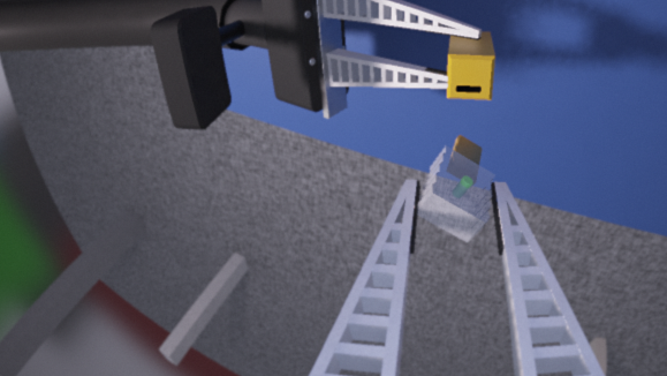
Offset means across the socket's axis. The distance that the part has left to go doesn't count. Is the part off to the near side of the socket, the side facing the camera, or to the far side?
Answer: far

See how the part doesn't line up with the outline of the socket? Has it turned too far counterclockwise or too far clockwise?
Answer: clockwise

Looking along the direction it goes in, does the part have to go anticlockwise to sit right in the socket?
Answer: Yes

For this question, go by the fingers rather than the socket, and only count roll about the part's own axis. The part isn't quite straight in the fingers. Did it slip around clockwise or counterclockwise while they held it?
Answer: It slipped around clockwise, 29 degrees.

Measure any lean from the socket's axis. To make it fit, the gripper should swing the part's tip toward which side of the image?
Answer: Left
